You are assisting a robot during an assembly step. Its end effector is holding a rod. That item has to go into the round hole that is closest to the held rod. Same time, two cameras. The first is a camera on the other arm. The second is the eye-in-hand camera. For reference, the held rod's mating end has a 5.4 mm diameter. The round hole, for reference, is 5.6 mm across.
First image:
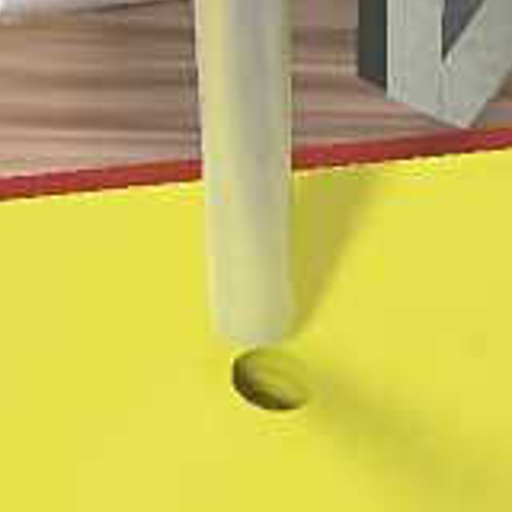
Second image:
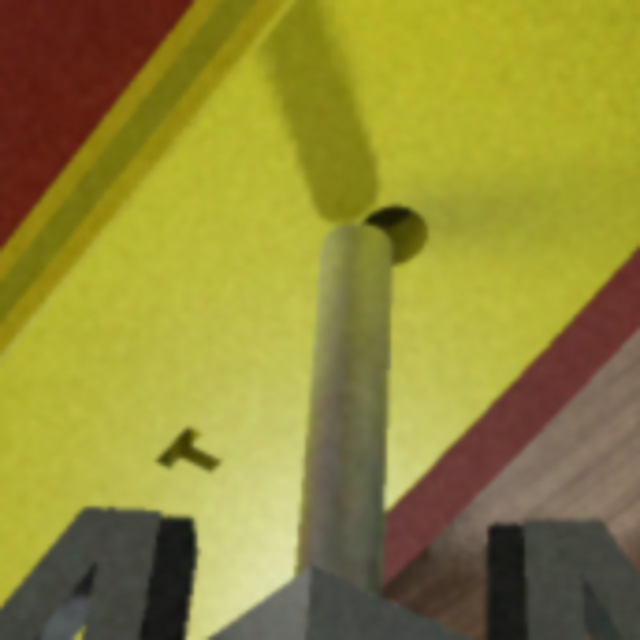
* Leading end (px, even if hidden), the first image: (253, 322)
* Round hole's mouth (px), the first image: (273, 379)
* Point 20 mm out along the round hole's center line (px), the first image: (341, 161)
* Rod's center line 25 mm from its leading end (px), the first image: (242, 41)
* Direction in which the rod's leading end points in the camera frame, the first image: [0.15, 0.57, 0.81]
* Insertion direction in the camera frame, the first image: [-0.07, 0.58, 0.81]
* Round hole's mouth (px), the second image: (392, 236)
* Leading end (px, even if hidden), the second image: (357, 244)
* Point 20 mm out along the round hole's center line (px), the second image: (435, 394)
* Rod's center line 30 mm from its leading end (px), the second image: (339, 560)
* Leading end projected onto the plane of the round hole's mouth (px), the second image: (353, 227)
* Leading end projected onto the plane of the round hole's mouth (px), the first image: (246, 346)
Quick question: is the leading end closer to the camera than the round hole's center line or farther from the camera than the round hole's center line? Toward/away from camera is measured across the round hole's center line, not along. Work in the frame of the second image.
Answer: Closer
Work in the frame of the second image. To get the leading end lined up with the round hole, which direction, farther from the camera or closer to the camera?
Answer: Farther
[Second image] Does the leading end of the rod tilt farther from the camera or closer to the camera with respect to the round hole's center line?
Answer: Closer
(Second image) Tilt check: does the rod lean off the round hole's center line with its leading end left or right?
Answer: Right
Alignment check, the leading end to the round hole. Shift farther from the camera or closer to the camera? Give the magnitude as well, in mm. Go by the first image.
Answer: Closer, 2.1 mm
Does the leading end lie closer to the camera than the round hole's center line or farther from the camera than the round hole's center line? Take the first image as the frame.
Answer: Farther
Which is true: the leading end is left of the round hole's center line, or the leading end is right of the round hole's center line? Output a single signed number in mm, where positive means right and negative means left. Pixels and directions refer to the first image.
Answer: -2.3
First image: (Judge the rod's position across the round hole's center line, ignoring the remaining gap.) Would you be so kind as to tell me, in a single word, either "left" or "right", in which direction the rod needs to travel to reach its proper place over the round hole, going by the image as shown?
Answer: right
